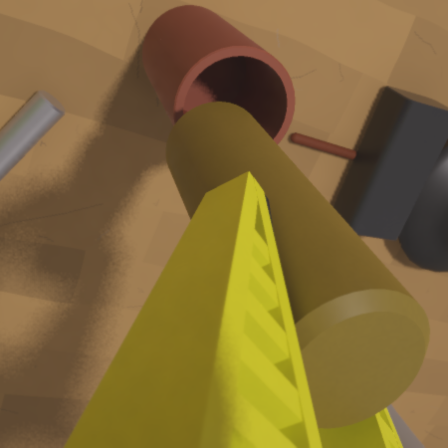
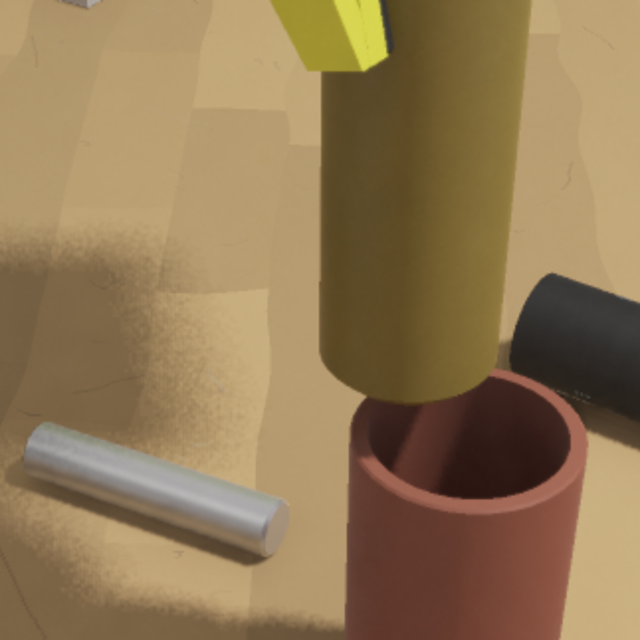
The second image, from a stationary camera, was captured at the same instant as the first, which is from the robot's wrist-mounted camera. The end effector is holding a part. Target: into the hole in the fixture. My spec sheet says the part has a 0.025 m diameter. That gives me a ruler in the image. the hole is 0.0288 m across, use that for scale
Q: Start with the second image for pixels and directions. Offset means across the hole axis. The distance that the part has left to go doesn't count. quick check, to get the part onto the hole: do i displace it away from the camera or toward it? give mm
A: toward the camera, 5 mm
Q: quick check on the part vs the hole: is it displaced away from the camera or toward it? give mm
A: away from the camera, 5 mm
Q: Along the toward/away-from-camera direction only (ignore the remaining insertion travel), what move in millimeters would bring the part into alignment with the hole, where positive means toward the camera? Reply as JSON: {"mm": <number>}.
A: {"mm": 5}
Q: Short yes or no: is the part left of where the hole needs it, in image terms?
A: Yes
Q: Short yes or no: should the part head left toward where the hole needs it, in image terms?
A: No
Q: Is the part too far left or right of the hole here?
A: left
